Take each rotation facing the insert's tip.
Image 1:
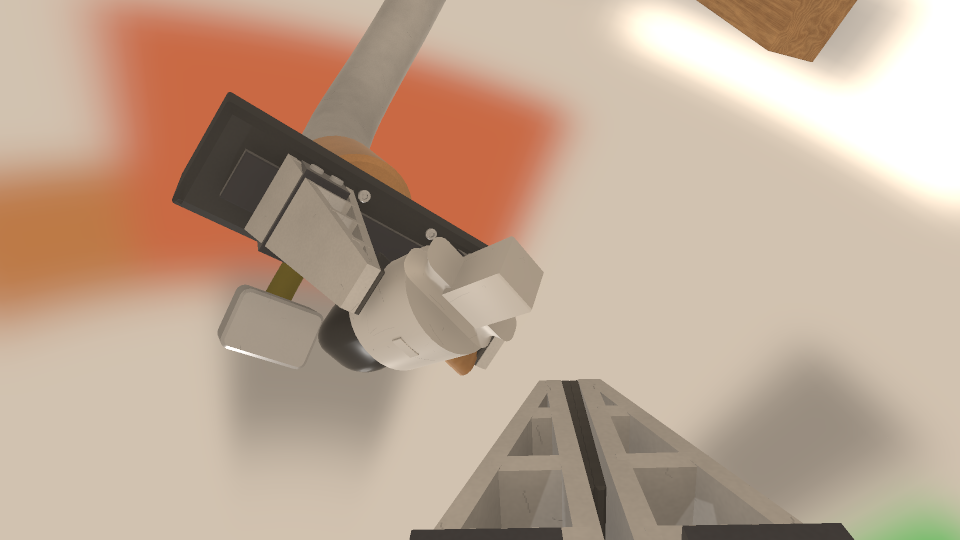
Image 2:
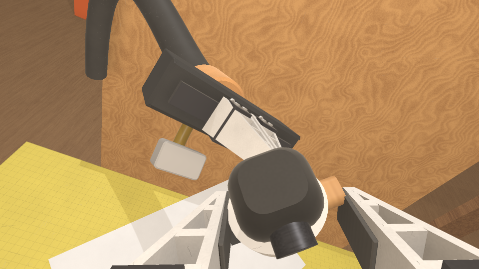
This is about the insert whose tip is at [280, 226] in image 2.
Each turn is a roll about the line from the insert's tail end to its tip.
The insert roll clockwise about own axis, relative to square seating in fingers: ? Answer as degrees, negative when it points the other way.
+17

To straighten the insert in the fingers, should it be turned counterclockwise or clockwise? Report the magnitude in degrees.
Counterclockwise, 17°
